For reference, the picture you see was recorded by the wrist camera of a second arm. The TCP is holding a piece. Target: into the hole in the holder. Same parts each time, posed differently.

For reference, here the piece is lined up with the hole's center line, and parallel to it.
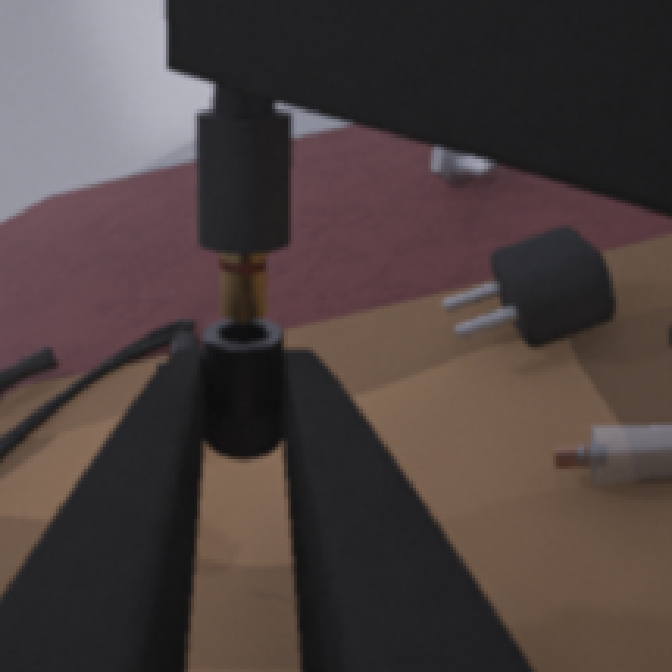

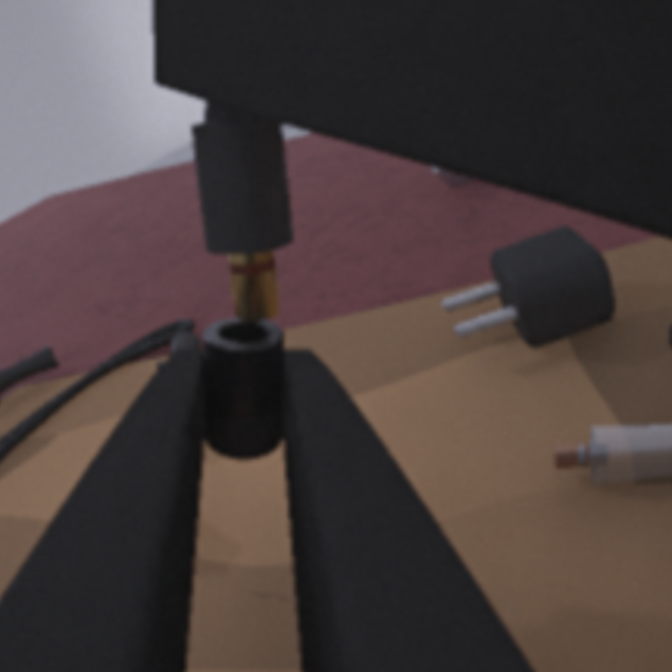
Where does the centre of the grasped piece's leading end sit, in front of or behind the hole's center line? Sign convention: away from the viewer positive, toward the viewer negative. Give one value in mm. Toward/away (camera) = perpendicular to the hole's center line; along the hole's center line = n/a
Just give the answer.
+3.6

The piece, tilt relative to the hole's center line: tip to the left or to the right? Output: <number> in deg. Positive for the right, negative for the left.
+6

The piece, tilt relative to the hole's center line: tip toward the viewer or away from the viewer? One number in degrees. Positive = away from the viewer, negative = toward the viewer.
-4

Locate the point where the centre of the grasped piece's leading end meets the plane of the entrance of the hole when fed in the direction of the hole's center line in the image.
(257, 324)

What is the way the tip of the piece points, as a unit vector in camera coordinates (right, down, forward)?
[0.11, 0.96, 0.25]

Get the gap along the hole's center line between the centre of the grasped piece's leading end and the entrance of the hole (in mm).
2.1

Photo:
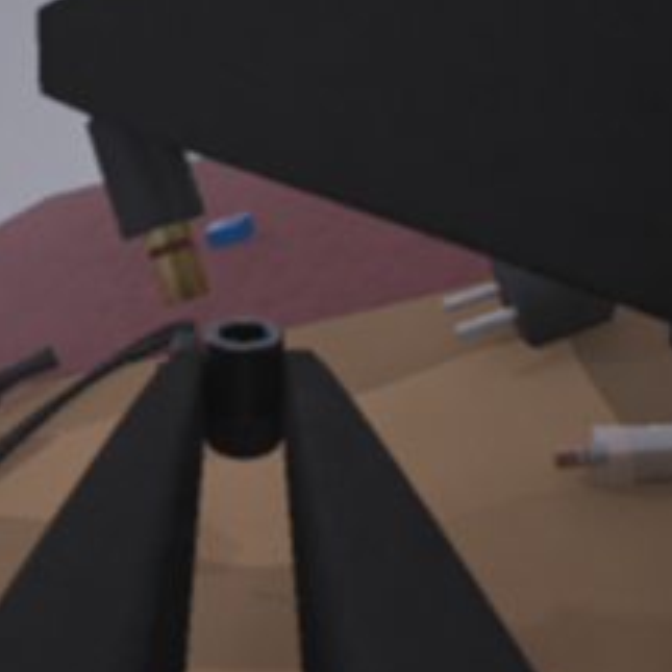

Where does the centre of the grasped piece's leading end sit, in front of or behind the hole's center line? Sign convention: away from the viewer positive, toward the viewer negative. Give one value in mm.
+2.6

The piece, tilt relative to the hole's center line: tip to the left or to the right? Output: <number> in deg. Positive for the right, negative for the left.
+17

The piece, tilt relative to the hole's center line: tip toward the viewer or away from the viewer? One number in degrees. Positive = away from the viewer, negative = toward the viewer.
-15

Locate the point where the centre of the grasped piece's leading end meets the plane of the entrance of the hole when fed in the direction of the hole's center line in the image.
(188, 327)

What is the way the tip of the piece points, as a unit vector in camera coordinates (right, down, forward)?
[0.31, 0.95, 0.06]

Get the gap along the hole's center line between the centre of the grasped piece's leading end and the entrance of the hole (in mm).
5.8

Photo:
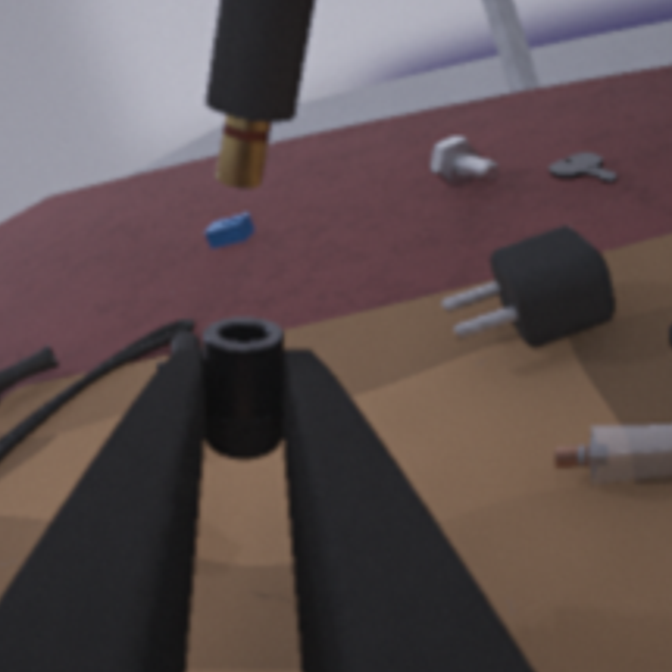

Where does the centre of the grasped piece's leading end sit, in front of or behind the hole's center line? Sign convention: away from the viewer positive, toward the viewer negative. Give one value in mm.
+7.6

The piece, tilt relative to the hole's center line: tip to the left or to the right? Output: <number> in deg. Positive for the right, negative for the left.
-9

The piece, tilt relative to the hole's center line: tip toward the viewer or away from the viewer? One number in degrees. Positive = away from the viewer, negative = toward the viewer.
+8

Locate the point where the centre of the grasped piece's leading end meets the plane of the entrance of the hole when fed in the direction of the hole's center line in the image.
(239, 316)

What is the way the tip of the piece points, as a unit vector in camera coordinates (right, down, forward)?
[-0.15, 0.89, 0.44]

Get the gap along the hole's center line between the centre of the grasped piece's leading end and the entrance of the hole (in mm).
27.1

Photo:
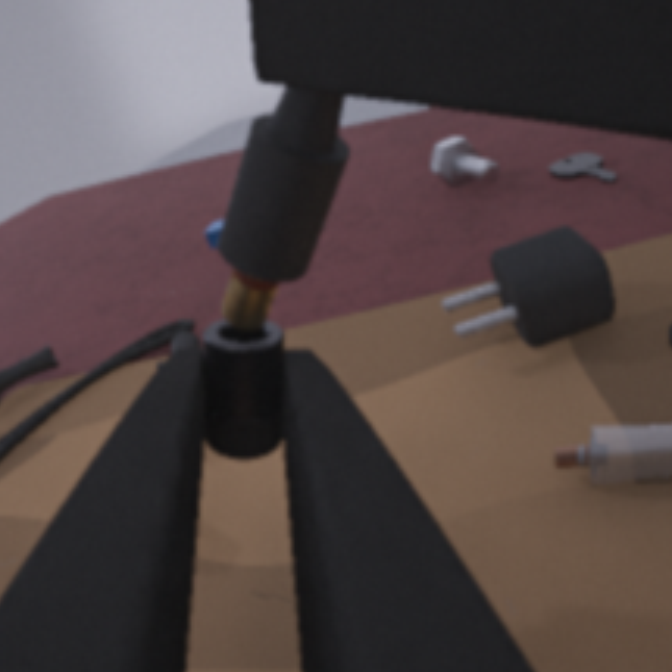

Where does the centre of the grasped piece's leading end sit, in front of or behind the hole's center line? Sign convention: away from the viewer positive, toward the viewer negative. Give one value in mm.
0.0

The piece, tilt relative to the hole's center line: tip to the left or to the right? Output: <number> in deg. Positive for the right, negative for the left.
-14

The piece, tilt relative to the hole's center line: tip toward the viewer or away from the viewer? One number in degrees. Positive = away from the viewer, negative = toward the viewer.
+15

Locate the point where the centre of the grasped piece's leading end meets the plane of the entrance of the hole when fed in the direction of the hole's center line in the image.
(243, 331)

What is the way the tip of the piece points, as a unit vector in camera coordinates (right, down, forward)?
[-0.25, 0.81, 0.53]

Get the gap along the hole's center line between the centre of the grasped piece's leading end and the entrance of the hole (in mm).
3.3

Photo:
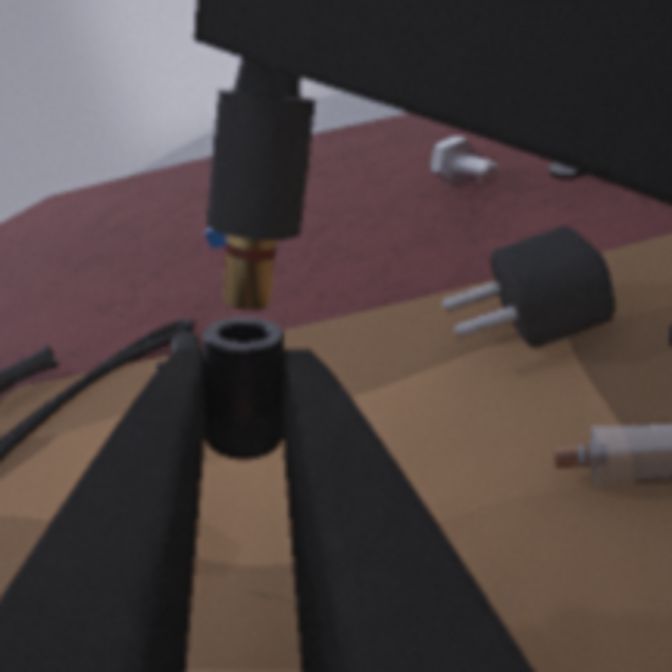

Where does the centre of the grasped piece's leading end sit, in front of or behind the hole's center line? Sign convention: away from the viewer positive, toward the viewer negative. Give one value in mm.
-3.7

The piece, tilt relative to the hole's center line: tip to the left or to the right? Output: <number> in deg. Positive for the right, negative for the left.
-5

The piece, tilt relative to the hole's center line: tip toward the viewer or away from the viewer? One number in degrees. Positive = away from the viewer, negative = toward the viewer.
-1

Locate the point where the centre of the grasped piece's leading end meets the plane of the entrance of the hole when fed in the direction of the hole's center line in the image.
(245, 339)

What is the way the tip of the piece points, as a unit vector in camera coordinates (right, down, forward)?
[-0.10, 0.95, 0.29]

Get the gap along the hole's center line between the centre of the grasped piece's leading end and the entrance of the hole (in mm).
7.3

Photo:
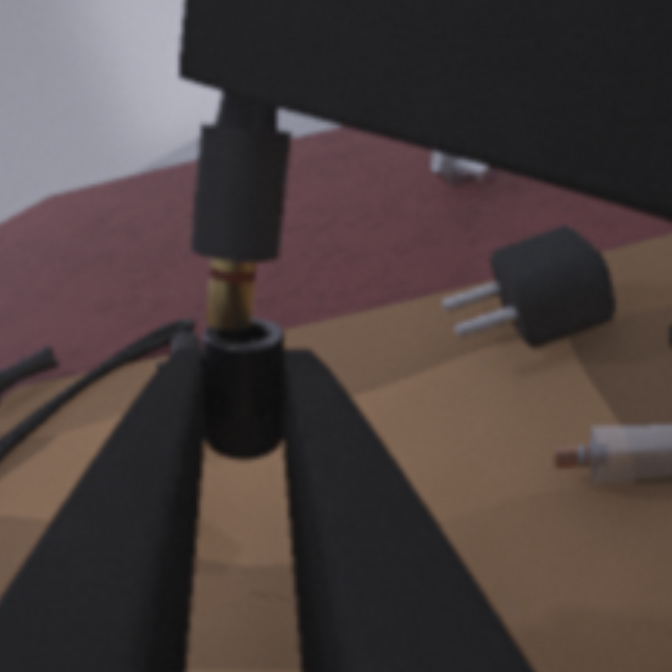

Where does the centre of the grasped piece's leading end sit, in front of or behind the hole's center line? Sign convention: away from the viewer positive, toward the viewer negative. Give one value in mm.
+2.5

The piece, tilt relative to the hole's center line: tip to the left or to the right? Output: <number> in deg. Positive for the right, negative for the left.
-5

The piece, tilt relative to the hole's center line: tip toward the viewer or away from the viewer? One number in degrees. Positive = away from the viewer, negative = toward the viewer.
-5

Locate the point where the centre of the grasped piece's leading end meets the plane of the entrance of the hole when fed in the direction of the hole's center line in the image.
(228, 326)

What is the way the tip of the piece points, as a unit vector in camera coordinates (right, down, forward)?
[-0.09, 0.97, 0.22]

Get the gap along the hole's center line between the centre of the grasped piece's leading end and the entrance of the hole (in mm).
0.7
